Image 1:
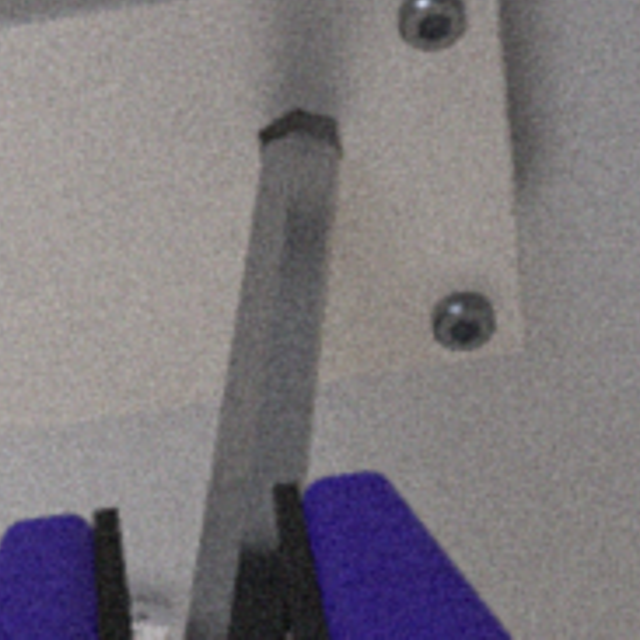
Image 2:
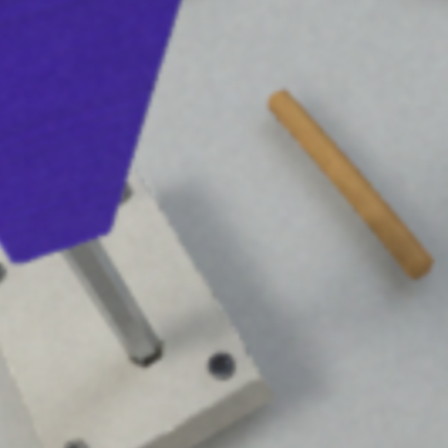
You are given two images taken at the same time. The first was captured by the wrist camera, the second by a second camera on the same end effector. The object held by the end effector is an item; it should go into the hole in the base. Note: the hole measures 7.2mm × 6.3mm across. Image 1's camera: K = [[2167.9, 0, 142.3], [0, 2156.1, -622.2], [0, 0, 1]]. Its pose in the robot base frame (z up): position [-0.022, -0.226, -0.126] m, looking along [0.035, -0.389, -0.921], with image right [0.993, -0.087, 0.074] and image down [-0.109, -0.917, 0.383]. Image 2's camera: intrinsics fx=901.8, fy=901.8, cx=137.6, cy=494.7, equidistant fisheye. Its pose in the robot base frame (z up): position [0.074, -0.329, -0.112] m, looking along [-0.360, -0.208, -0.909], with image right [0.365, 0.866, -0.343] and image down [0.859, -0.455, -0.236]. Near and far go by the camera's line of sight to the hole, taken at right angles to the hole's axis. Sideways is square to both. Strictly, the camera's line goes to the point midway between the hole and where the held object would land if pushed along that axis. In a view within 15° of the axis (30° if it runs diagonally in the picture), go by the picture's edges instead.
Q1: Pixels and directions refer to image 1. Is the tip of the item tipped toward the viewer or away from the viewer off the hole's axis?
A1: away
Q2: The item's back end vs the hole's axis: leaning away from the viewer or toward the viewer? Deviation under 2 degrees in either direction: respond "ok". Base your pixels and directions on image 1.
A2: toward
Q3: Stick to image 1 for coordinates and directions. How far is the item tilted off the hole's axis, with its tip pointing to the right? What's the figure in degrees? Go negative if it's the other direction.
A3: 12.9
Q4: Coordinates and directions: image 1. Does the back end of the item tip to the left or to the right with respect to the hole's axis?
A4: left
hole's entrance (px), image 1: (300, 145)
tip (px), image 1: (302, 161)
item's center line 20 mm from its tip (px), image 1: (275, 353)
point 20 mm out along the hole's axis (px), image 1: (340, 344)
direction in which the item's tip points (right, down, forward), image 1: [0.16, -0.34, 0.93]
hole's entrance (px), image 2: (146, 350)
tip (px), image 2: (142, 346)
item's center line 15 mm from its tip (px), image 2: (112, 297)
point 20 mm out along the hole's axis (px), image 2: (106, 306)
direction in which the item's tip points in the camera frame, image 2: [0.36, 0.45, 0.81]
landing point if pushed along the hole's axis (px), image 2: (146, 350)
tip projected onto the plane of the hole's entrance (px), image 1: (299, 145)
